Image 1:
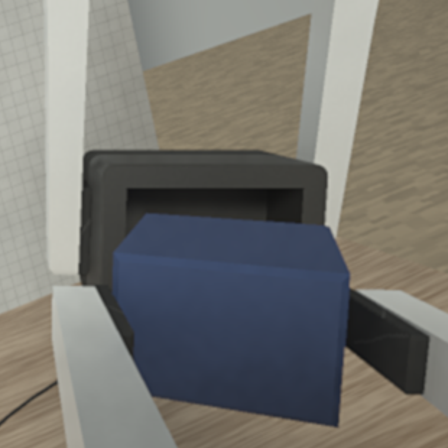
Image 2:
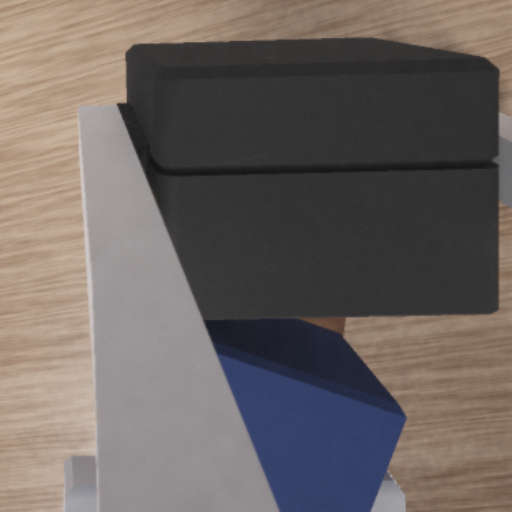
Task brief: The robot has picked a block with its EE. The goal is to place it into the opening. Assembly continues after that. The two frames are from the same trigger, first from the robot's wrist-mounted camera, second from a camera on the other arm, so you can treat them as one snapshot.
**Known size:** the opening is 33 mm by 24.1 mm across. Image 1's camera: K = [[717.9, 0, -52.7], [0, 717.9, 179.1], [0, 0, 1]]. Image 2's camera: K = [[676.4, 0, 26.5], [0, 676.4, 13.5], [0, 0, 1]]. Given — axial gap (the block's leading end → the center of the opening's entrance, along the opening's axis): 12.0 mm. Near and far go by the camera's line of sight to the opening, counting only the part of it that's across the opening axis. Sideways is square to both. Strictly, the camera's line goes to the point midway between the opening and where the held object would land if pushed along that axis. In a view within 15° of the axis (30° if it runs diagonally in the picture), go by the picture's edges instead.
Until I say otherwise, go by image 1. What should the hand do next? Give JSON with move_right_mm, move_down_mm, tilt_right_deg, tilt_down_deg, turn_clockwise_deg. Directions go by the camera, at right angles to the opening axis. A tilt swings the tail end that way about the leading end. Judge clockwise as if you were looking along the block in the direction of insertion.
{"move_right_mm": 0.3, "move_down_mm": -1.7, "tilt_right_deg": 20, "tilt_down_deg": -1, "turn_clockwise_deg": 0}
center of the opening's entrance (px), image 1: (211, 250)
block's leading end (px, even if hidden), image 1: (230, 275)
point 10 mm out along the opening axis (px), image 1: (229, 263)
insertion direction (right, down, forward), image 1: [0.05, -0.13, 0.99]
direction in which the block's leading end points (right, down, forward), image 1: [0.40, -0.13, 0.91]
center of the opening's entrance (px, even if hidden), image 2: (285, 262)
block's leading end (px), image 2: (280, 336)
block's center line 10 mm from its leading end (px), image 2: (258, 396)
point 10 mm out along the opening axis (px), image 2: (286, 329)
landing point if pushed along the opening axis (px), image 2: (279, 258)
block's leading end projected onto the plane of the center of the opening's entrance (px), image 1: (209, 258)
